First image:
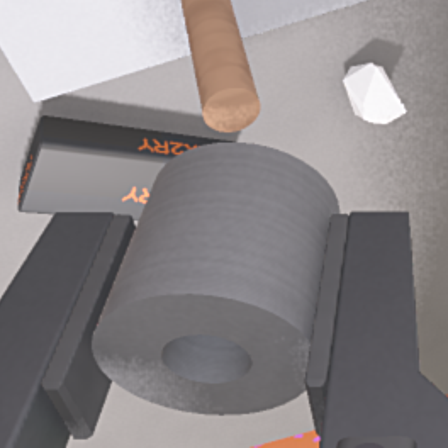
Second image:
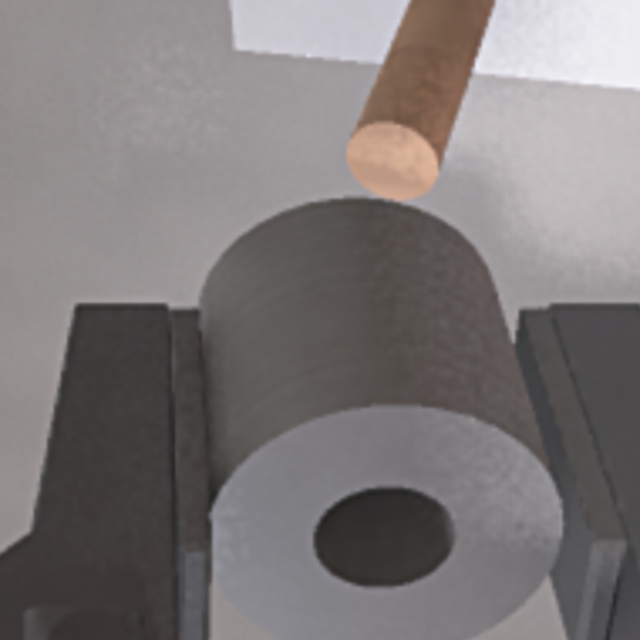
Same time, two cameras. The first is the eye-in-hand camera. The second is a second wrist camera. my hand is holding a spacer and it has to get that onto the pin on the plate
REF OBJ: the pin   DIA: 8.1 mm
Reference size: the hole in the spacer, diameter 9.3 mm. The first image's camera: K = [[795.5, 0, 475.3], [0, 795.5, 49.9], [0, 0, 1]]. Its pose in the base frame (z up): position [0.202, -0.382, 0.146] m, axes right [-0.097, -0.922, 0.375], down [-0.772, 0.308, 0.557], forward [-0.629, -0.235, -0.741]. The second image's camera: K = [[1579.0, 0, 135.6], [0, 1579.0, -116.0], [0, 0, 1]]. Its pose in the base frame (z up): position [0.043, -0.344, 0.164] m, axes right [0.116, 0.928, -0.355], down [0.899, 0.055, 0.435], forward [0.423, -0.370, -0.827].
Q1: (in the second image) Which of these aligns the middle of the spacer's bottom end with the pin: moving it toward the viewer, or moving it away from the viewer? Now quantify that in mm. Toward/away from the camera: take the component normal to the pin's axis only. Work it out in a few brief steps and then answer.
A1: The second image: leading end at (345, 316), pin at (391, 161)
The first image: leading end at (247, 206), pin at (232, 110)
Let g be the gap along the axis, d the offset away from the second image's camera, and s the offset to the right in the second image
s ≈ 0.9 mm
In the second image it looks 12.3 mm out along the axis: 0.62 g + 0.79 d = 12.3
In the first image it looks 12.2 mm out along the axis: 0.63 g - 0.76 d - 0.17 s = 12.2
Solving: g = 19.7 mm, d = 0.1 mm
So: Toward, 0.1 mm
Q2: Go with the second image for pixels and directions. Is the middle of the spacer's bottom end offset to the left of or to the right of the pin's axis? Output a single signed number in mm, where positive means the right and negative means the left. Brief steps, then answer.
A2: Leading end at (345, 316), pin at (391, 161)
Gap along the axis ≈ 19.7 mm
Pushed straight on, it lands at (401, 166)
Its miss has a component of 10.6 px to the right
Scale that way ≈ 11.75 px/mm
Offset = 10.6 / 11.75 = 0.9 mm
So: 0.9
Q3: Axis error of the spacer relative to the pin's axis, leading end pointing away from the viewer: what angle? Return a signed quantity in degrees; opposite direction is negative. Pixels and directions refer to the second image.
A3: 6
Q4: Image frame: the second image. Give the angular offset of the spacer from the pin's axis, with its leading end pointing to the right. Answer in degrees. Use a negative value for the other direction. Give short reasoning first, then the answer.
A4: Leading end at (345, 316)
20 mm back along its center line: (382, 526)
If it were straight, that would be at (271, 515)
The difference has a component of 107.6 px to the right
At about 15.7 px/mm, that's 107.6 / 15.7 = 6.9 mm
Its rear end leans asin(6.9 / 20) = 20° that way, so its leading end points to the left
So: -20
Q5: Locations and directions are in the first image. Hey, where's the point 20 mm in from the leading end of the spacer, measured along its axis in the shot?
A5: (209, 351)
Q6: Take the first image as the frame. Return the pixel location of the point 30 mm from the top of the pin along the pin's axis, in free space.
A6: (270, 267)
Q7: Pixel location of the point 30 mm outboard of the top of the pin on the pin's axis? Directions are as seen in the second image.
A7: (298, 405)
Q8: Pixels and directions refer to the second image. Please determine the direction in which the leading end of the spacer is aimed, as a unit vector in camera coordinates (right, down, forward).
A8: [0.00, -0.44, 0.90]
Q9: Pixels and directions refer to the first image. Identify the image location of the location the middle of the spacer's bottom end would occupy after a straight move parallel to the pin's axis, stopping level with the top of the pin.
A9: (225, 110)
